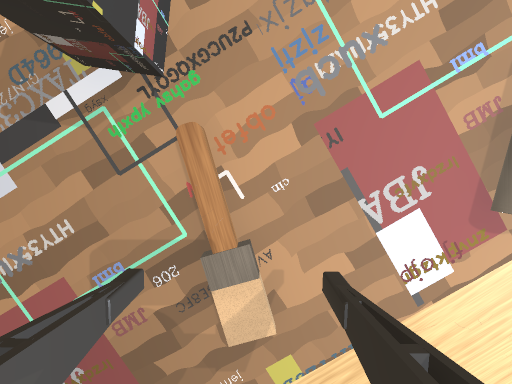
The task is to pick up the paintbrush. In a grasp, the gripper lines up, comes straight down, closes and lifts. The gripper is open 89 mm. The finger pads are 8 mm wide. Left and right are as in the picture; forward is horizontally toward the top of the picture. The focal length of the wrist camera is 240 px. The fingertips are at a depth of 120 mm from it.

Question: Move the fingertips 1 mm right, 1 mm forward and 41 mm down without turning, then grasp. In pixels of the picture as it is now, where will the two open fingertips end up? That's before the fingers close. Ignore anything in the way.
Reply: [174, 249] and [307, 251]

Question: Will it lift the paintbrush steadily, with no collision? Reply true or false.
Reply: false

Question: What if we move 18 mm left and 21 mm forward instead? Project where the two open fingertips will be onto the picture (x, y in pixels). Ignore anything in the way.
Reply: [105, 237] and [286, 240]

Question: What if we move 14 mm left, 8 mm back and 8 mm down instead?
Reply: [125, 287] and [291, 289]

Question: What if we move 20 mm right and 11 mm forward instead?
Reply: [184, 256] and [364, 259]

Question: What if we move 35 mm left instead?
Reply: [74, 278] and [252, 281]

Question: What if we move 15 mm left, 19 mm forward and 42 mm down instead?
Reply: [149, 222] and [282, 224]

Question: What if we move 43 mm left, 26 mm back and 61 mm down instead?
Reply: [126, 276] and [242, 277]

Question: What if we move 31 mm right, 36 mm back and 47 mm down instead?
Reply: [220, 297] and [345, 299]
